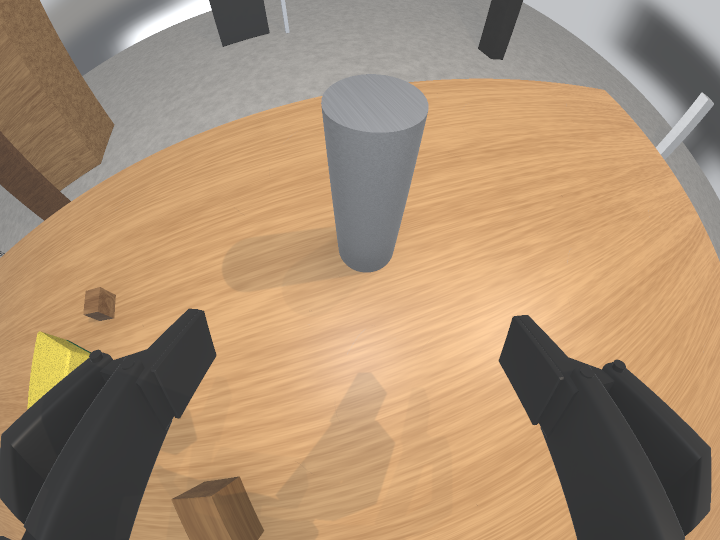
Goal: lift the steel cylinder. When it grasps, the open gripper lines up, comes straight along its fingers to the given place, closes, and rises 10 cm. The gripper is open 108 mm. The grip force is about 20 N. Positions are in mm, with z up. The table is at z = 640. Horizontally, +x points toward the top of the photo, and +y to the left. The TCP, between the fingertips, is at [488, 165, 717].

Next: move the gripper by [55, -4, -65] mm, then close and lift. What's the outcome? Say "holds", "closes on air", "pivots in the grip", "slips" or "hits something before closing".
slips

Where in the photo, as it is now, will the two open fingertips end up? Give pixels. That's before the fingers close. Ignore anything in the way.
[278, 264] and [450, 267]

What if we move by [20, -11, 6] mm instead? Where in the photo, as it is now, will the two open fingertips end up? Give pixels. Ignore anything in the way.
[238, 278] and [529, 283]

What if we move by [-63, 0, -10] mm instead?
[219, 488] and [495, 492]
